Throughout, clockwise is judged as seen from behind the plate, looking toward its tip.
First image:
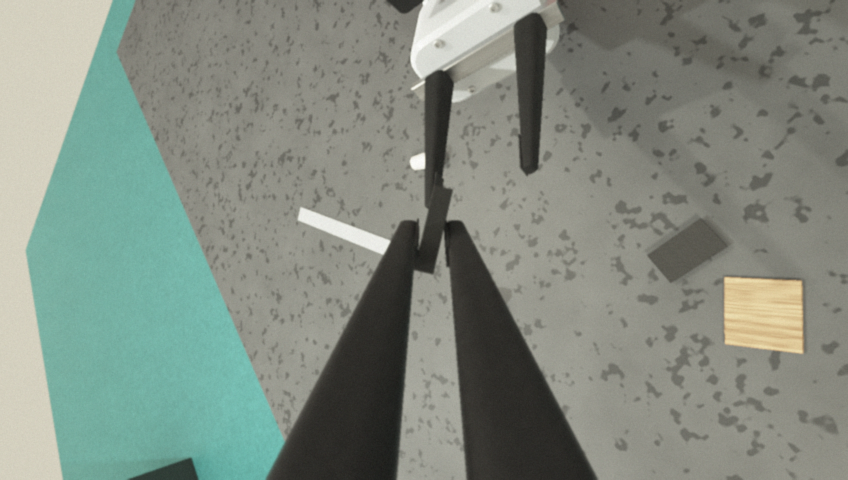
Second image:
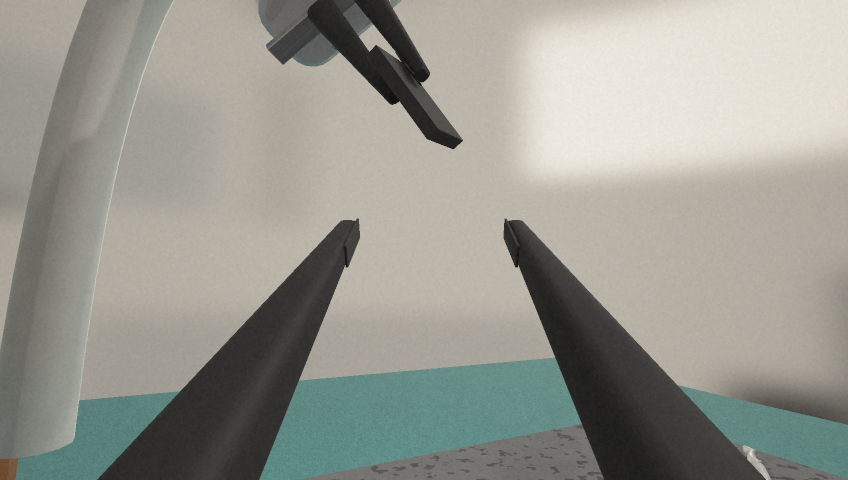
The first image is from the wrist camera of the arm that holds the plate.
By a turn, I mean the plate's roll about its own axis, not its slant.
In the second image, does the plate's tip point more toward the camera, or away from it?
toward
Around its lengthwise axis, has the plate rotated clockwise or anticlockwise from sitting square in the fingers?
clockwise
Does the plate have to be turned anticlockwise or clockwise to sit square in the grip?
anticlockwise
